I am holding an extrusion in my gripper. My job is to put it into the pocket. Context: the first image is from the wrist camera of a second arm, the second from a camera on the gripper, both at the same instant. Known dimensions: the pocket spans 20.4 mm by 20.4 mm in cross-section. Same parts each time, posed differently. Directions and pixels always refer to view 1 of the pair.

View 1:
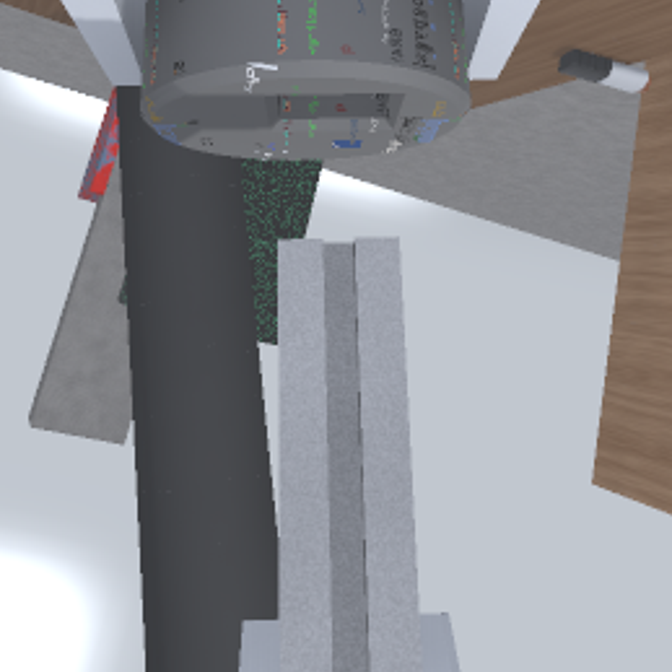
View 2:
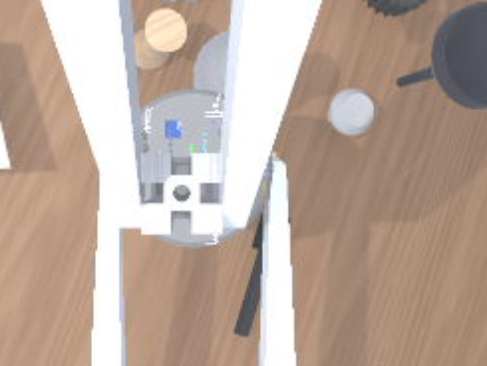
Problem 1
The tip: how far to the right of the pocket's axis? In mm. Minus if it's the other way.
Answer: 0

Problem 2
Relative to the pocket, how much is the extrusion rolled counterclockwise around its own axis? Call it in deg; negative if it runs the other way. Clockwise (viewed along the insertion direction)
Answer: 0

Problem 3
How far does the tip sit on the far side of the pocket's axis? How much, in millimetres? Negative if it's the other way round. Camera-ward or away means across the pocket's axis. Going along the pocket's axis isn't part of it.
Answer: 0

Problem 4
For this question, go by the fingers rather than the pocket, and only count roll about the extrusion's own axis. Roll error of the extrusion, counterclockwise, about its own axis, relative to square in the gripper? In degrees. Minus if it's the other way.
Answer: 0

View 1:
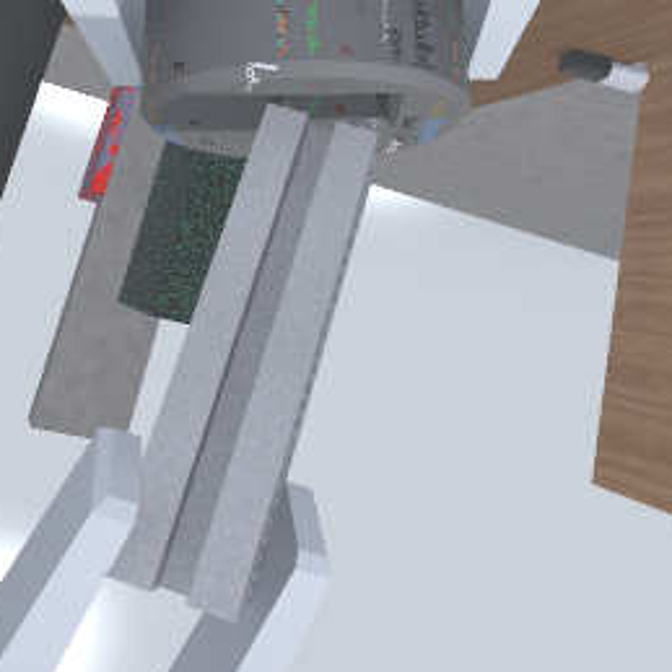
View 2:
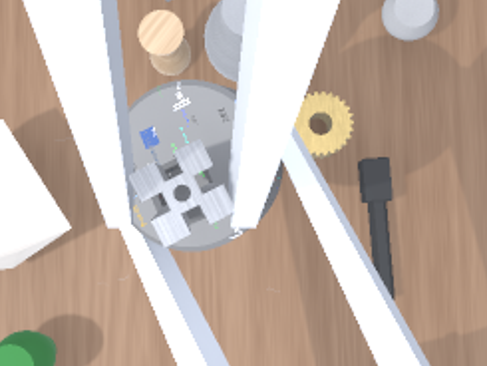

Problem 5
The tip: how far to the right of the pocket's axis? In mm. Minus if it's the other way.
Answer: -2

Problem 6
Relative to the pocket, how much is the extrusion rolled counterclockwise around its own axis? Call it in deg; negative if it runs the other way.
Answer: 3

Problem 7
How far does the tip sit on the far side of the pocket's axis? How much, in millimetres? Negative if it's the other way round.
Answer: 1

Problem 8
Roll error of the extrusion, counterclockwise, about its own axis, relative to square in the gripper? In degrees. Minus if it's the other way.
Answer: 27

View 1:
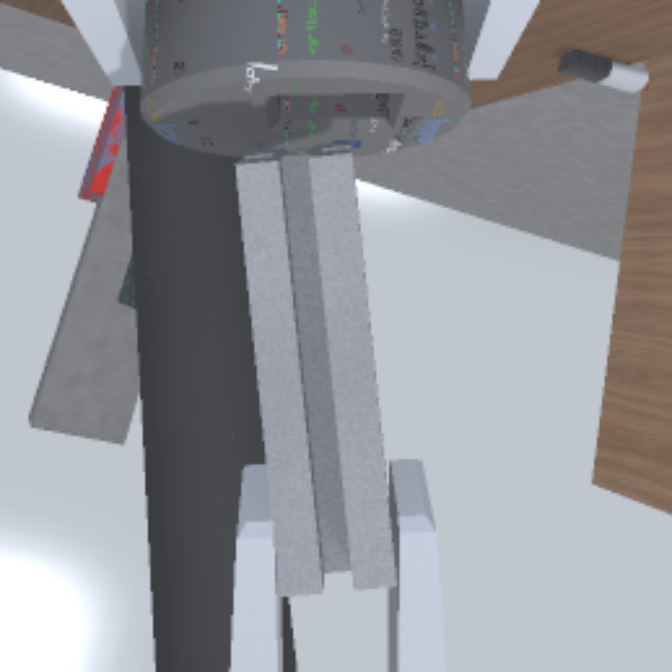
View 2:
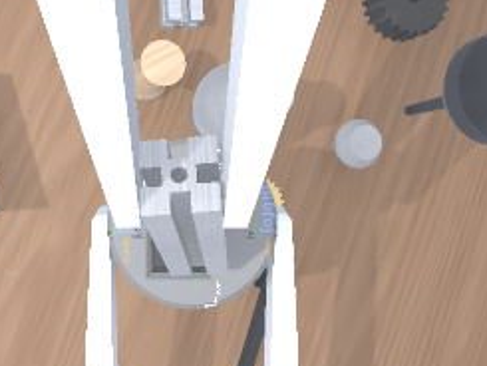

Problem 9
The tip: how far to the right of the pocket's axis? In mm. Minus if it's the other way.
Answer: -7

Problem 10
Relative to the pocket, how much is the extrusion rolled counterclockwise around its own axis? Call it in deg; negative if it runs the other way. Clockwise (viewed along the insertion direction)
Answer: 4

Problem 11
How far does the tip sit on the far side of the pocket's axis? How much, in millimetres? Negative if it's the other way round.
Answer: 0

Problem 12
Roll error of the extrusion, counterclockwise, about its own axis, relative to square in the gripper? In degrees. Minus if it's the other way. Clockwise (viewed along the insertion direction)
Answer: 3

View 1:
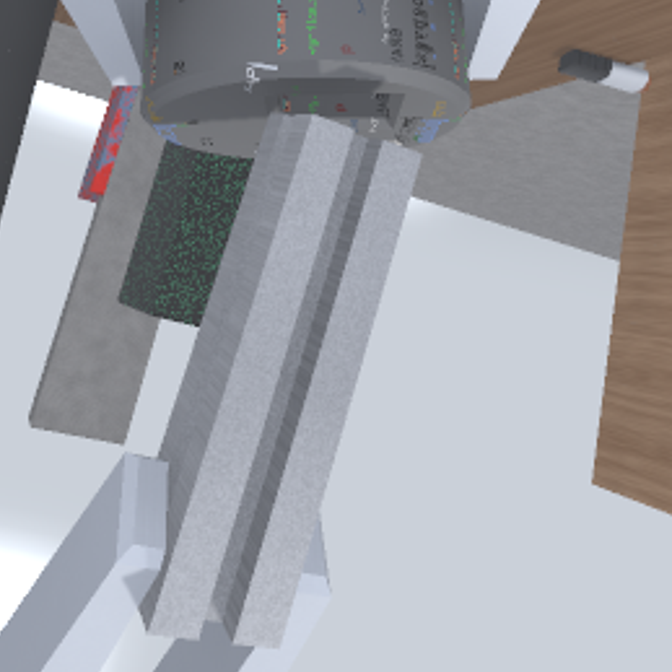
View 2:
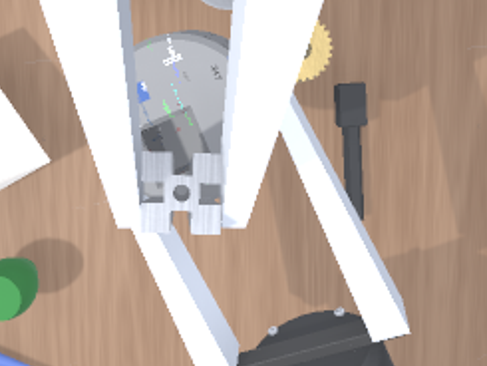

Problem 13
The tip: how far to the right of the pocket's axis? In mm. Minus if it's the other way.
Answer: 2

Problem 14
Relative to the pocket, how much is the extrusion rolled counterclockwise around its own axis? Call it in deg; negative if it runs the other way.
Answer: -24

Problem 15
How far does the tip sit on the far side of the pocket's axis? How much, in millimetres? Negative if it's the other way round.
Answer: -14

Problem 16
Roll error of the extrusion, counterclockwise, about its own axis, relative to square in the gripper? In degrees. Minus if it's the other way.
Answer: -2

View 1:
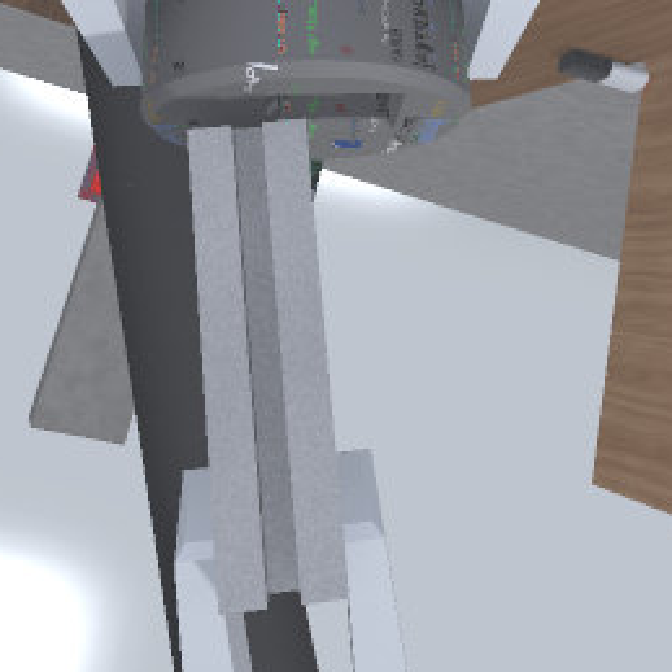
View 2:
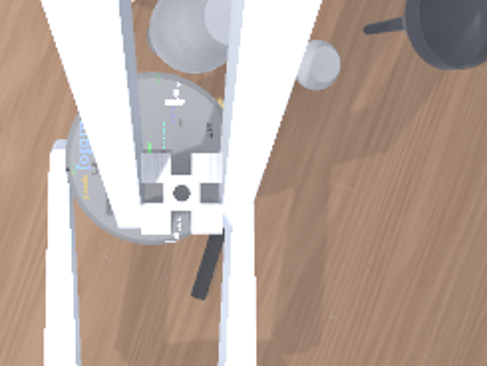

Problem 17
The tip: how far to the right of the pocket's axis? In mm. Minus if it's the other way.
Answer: -15

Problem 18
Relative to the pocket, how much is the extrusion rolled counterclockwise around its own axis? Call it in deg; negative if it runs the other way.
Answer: 0

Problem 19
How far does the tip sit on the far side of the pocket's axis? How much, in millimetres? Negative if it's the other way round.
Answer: -2

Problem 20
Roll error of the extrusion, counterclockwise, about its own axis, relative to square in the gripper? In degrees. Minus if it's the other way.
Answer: 0
